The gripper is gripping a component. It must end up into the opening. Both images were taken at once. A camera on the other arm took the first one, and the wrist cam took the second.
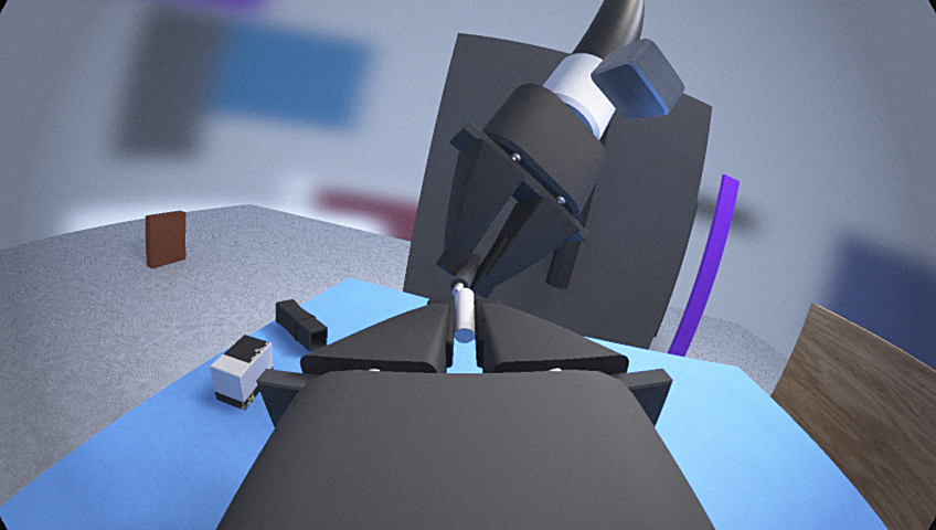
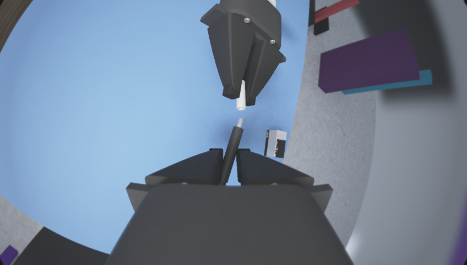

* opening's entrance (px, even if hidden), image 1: x=464, y=295
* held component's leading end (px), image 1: x=456, y=292
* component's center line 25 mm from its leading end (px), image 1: x=465, y=275
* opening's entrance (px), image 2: x=241, y=108
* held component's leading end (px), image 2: x=241, y=118
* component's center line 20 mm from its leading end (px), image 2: x=233, y=143
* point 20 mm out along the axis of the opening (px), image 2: x=241, y=134
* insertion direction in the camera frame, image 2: [0.00, -0.96, 0.30]
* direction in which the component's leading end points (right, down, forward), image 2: [0.29, -0.93, 0.21]
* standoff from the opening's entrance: 6.4 mm
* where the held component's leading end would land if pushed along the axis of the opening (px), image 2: x=241, y=111
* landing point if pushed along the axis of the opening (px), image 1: x=455, y=301
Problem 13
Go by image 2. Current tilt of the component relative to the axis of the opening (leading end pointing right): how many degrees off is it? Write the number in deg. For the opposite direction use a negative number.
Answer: 17.0
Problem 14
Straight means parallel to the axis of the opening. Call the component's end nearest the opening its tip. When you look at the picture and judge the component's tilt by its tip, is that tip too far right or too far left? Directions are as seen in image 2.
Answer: The tip is too far right.
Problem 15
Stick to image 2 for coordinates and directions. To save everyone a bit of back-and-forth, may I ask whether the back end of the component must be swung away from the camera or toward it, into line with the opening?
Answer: Toward
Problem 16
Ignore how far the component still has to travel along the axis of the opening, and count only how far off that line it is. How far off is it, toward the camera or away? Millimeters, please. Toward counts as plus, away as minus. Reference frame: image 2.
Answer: -4.8 mm
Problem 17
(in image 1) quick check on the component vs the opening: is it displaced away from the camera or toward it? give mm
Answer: away from the camera, 3.4 mm
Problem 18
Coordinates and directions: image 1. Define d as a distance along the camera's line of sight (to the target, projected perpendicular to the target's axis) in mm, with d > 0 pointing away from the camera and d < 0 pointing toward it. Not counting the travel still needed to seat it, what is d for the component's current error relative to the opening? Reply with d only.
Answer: 3.4
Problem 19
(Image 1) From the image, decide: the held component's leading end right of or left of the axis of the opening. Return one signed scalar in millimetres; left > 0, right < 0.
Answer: 3.4
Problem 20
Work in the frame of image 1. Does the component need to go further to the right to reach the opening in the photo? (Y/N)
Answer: Y
